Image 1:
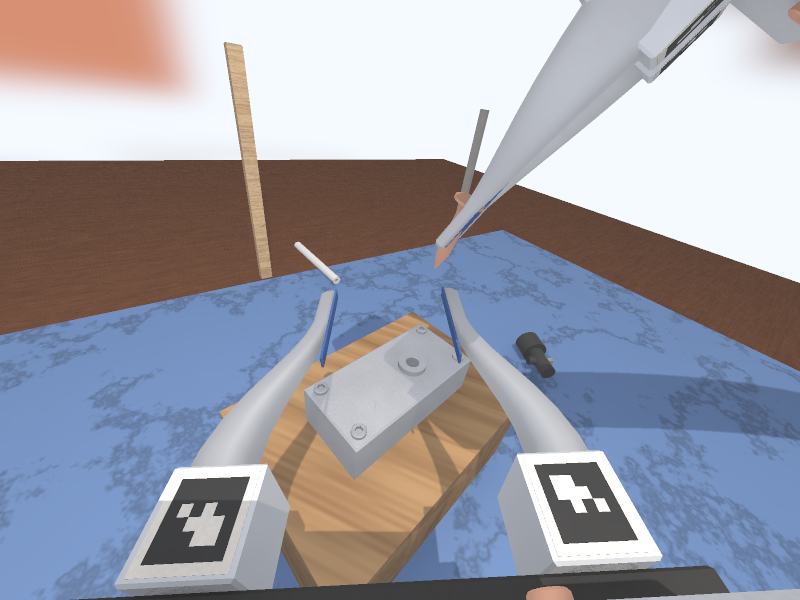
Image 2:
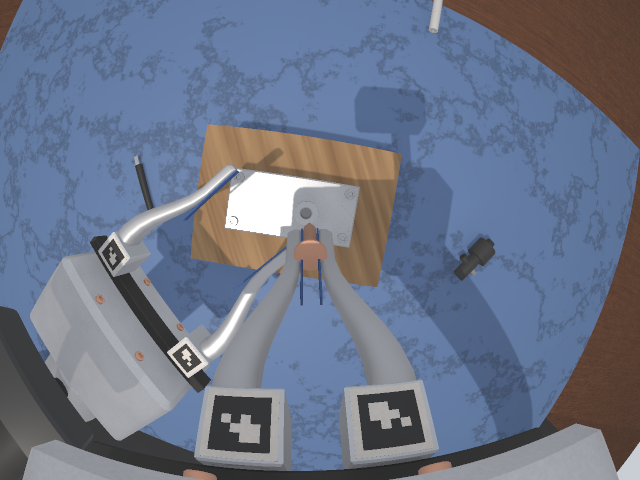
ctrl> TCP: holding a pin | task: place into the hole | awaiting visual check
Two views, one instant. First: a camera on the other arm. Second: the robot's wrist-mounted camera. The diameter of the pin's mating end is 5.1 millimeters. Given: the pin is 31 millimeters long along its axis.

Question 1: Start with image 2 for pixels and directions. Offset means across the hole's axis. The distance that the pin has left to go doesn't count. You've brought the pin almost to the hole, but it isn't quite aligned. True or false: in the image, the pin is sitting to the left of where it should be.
False

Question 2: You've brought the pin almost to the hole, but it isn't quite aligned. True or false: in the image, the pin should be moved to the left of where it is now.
True

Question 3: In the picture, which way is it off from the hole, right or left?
right

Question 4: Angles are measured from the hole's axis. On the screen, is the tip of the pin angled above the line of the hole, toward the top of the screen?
Yes

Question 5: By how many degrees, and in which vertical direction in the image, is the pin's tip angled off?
14° up
